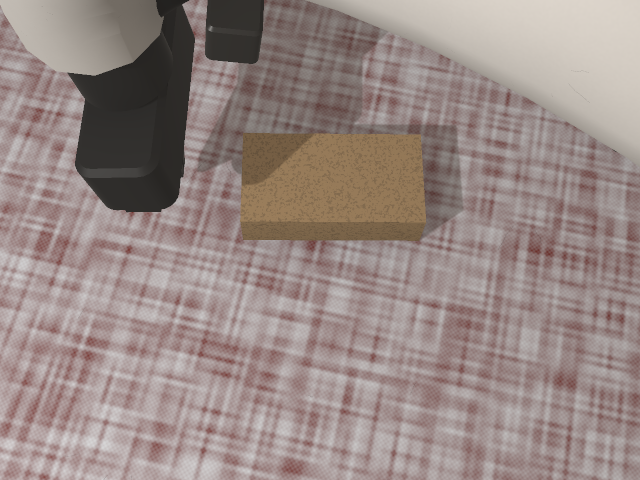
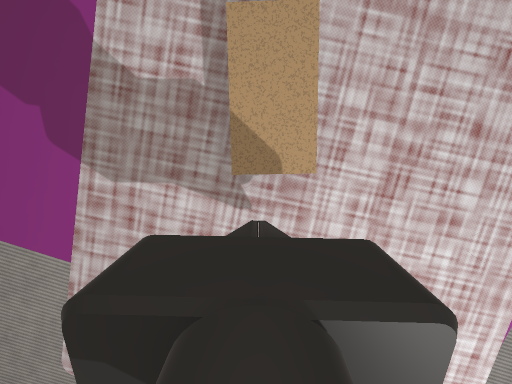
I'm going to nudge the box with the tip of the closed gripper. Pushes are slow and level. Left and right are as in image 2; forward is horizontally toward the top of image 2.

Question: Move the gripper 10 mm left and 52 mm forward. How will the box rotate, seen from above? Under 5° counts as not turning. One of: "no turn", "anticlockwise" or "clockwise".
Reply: clockwise
